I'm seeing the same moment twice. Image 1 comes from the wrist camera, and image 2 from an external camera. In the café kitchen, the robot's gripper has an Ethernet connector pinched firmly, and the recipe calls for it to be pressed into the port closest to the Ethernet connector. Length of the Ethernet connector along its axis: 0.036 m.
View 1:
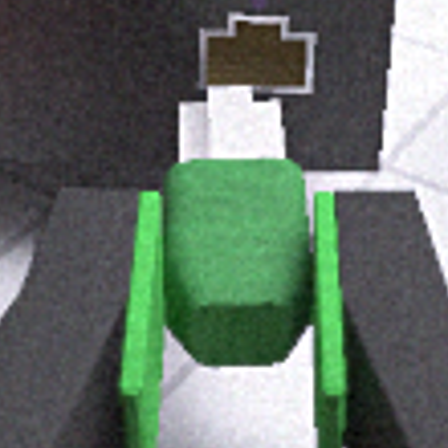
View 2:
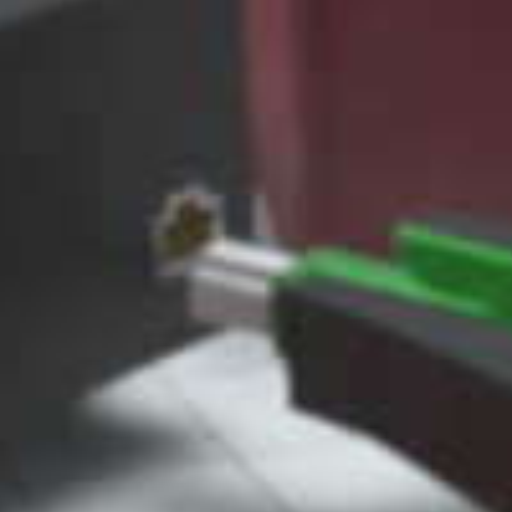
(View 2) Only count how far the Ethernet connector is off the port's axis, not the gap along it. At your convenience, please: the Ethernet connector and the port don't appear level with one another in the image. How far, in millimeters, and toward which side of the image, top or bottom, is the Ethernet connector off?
Toward the bottom, 5 mm
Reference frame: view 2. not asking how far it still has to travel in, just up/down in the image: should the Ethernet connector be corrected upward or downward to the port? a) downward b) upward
b
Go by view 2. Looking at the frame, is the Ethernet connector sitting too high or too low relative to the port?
Too low
